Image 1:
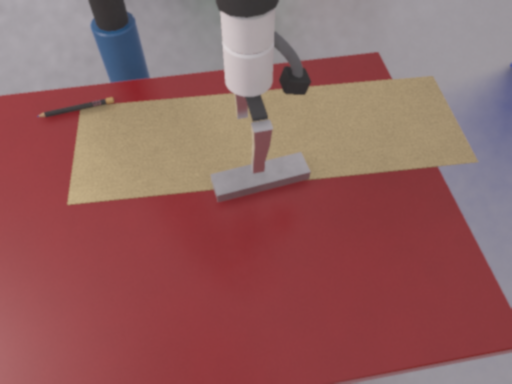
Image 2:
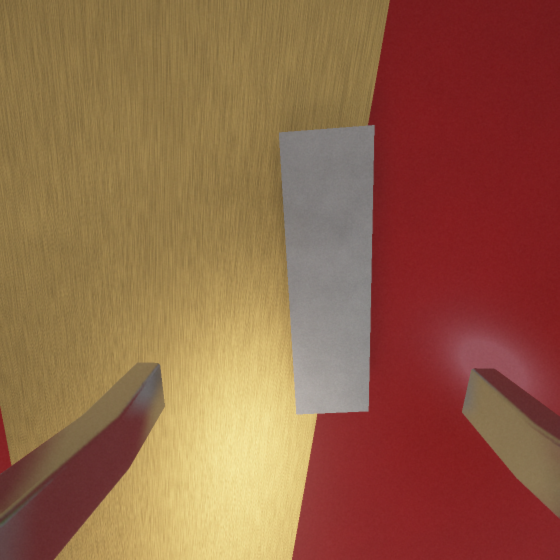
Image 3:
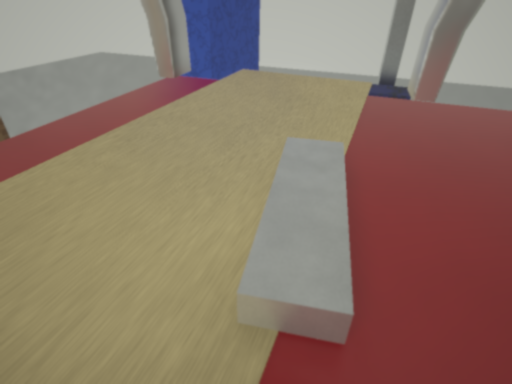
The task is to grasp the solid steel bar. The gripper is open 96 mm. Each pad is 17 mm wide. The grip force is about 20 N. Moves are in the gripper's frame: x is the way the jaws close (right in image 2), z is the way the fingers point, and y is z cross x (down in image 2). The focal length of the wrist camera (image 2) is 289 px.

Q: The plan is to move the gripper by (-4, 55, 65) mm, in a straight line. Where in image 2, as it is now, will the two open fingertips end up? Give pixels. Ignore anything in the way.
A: (210, 396) and (374, 399)

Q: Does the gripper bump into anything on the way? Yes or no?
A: No

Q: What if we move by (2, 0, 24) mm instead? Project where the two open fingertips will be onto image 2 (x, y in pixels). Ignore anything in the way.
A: (192, 347) and (434, 351)

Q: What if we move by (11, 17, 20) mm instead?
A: (213, 392) and (455, 396)

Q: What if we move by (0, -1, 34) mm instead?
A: (194, 334) and (418, 338)

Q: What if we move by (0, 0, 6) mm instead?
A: (170, 374) and (454, 379)

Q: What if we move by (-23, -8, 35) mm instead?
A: (139, 318) and (365, 321)

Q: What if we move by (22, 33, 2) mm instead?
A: (237, 464) and (509, 470)

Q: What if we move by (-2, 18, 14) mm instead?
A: (177, 403) and (430, 408)

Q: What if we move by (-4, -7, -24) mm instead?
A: (101, 425) and (520, 433)
